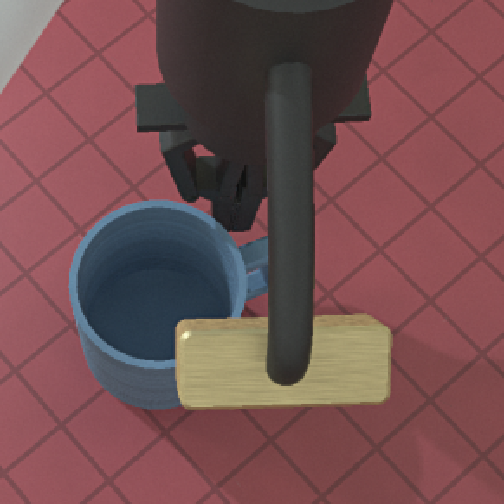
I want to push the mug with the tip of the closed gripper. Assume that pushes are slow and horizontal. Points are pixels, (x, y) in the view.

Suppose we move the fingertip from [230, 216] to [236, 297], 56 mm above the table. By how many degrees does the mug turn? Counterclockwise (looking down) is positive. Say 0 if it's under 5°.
-30
